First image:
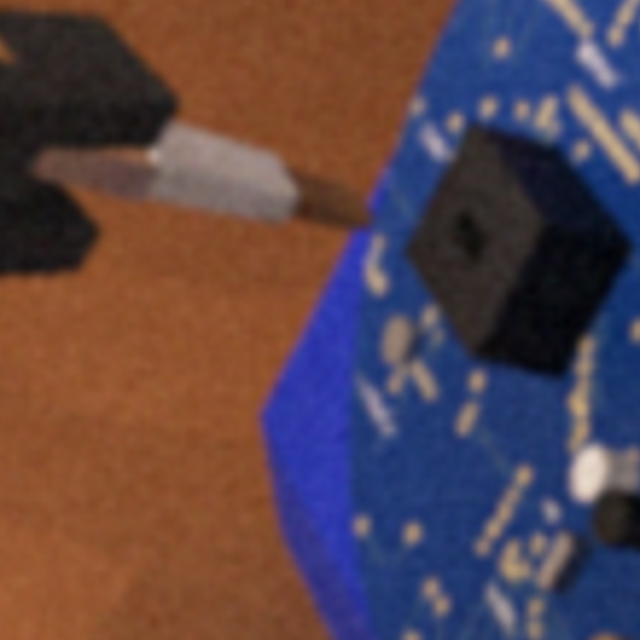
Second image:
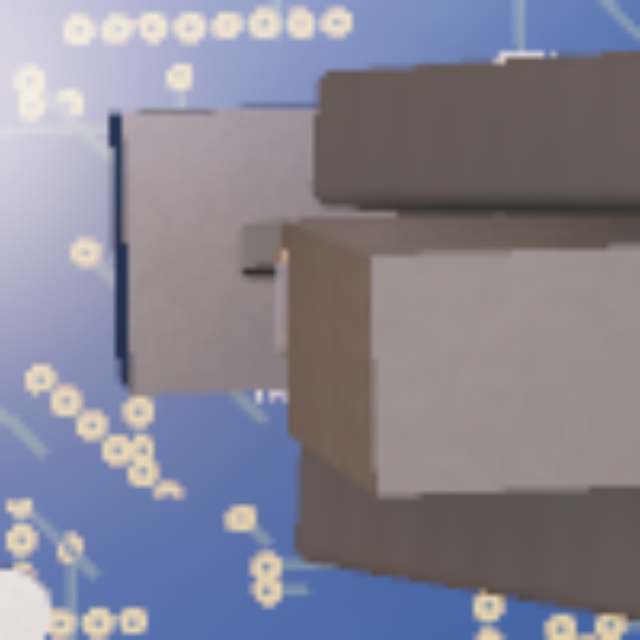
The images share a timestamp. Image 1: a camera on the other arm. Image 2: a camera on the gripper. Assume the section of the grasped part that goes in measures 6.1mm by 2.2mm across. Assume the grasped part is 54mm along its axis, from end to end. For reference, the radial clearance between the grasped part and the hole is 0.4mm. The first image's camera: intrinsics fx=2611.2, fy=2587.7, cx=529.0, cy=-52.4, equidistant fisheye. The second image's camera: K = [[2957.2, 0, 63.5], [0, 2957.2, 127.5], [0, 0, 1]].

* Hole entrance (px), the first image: (470, 237)
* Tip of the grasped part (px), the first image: (366, 212)
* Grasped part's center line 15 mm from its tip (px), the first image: (222, 175)
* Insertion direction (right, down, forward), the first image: [0.82, 0.27, 0.50]
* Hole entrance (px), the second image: (302, 248)
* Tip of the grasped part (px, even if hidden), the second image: (334, 263)
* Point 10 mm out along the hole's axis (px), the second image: (329, 259)
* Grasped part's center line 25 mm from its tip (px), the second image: (420, 301)
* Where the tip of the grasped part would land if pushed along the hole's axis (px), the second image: (304, 250)
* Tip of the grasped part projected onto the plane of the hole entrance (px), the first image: (470, 239)

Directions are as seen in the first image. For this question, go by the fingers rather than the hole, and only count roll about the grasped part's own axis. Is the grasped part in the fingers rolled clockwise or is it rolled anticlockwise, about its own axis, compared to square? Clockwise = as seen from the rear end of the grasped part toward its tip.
Anticlockwise

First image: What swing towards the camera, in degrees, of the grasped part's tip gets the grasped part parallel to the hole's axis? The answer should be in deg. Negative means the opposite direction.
0

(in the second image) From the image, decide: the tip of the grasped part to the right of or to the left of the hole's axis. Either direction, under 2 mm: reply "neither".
neither
